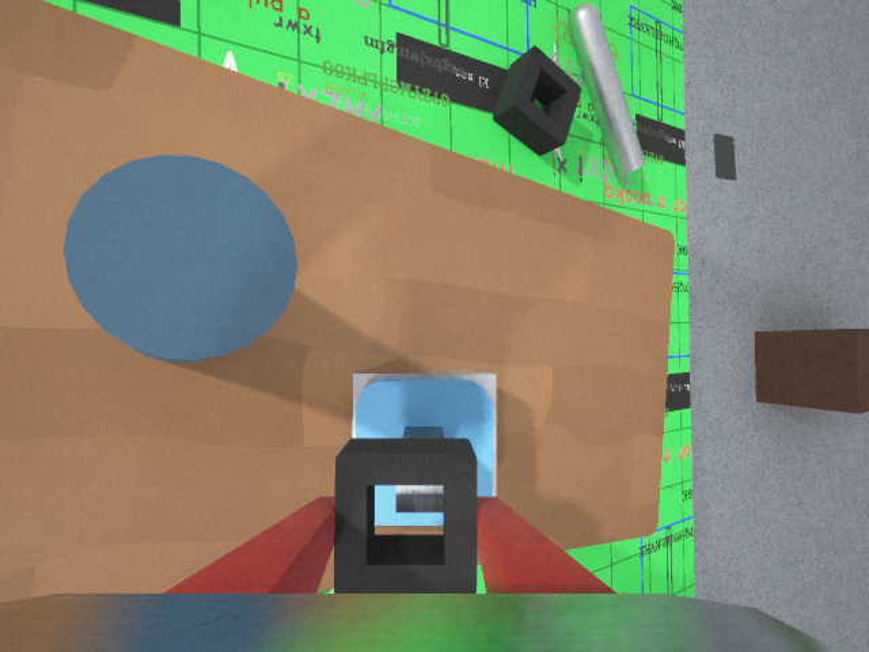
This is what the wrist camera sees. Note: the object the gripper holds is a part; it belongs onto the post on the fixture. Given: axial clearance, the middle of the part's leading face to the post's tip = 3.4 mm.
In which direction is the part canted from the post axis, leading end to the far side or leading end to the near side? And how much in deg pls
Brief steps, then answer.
Leading end at [409, 500]
10 mm back along its center line: [407, 513]
If it were straight, that would be at [407, 513]
The difference has a component of 0.0 px to the near side
At about 3.72 px/mm, that's 0.0 / 3.72 = 0.0 mm
Its tail end leans asin(0.0 / 10) = 0° that way
Answer: 0°
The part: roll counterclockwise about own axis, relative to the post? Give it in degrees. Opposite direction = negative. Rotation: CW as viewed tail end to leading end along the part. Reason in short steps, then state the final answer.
Across its leading end, its midline runs from [347, 499] to [470, 500]
Matched to the post, that would run from [347, 499] to [470, 500]
So it's rolled about 0°
Answer: 0
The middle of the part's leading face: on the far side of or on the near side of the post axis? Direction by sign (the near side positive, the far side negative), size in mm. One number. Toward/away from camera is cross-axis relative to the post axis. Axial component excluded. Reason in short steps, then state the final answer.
Leading end at [409, 500], post at [421, 486]
Gap along the axis ≈ 3.4 mm
Pushed straight on, it lands at [409, 495]
Its miss has a component of 10.1 px to the far side
Scale that way ≈ 3.35 px/mm
Offset = 10.1 / 3.35 = 3.0 mm
Answer: -3.0
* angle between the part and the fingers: 1°
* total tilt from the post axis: 0°
